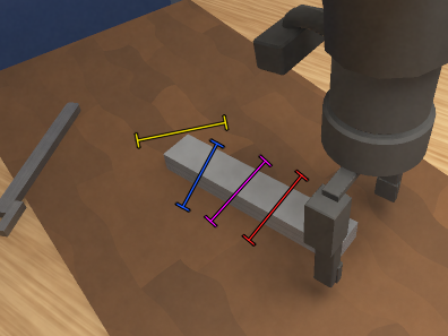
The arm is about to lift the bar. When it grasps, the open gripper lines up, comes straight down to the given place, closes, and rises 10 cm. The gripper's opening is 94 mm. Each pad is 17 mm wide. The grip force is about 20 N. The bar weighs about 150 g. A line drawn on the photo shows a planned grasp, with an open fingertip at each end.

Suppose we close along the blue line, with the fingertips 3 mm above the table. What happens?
It swings in the fingers, since they grip too far from its center of mass.
